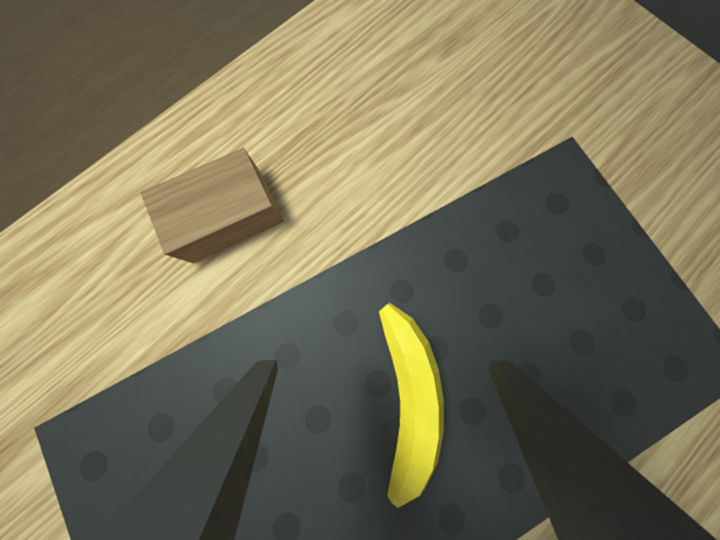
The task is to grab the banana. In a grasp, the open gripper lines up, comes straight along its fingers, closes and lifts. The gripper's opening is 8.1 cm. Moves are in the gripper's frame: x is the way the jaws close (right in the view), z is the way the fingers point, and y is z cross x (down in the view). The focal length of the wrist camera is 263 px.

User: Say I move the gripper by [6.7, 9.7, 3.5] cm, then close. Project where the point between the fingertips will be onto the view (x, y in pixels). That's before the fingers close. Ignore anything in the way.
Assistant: [470, 420]

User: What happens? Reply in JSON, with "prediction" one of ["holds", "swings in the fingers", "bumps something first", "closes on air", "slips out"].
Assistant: {"prediction": "bumps something first"}
